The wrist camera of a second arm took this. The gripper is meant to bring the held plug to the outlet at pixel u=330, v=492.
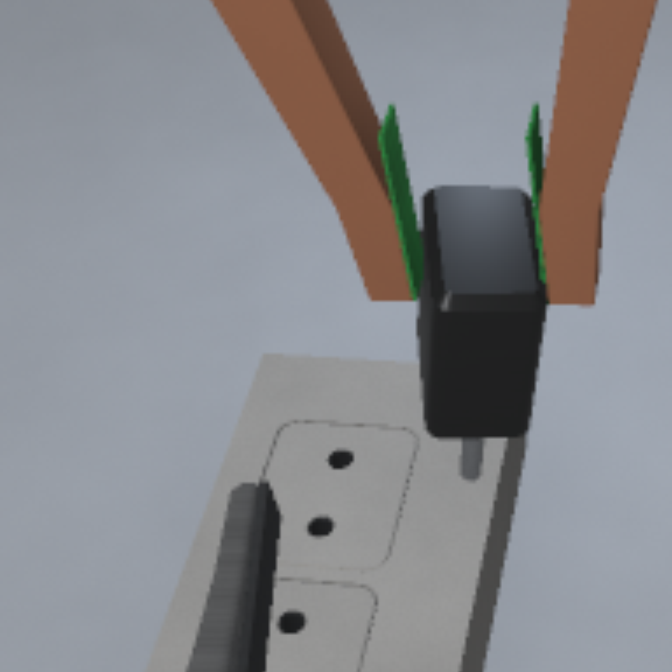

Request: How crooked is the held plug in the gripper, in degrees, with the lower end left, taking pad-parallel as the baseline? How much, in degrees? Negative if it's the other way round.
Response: 11

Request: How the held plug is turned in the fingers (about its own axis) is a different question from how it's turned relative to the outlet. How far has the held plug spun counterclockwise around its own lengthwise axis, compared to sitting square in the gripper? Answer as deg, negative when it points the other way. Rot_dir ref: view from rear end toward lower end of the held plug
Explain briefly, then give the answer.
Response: Across its lower end, its midline runs from (456, 439) to (476, 438)
Square in the fingers, that would run from (456, 437) to (476, 440)
So it's rolled about 14° counterclockwise
Answer: 14

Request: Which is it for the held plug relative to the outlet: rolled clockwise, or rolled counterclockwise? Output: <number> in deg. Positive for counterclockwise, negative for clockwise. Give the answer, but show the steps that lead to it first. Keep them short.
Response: Across its lower end, its midline runs from (456, 439) to (476, 438)
Matched to the outlet, that would run from (456, 437) to (476, 440)
So it's rolled about 14° counterclockwise
Answer: 14

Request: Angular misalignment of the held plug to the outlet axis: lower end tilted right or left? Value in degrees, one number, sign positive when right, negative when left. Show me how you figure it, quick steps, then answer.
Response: Lower end at (466, 439)
50 mm back along its center line: (482, 255)
If it were straight, that would be at (441, 249)
The difference has a component of 39.4 px right
At about 5.57 px/mm, that's 39.4 / 5.57 = 7.1 mm
Its rear end leans asin(7.1 / 50) = 8° that way, so its lower end points left
Answer: -8

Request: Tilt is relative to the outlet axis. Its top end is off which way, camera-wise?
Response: Toward the camera.

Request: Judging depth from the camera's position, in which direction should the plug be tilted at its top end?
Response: Away from the camera's position

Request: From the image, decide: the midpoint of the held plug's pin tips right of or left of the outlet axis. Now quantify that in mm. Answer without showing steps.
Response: Right, 30.2 mm

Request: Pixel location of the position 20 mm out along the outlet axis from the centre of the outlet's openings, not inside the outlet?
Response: (314, 428)

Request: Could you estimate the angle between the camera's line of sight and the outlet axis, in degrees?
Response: 42 degrees

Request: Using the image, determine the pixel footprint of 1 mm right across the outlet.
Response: 4.7

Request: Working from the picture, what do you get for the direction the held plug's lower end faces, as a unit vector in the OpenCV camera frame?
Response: [-0.10, 0.59, 0.80]

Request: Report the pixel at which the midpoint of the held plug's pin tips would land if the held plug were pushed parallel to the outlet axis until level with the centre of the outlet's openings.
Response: (471, 474)

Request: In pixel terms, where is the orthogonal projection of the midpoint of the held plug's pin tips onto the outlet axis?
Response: (321, 457)

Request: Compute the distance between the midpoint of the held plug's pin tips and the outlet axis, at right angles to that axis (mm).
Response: 30.3 mm
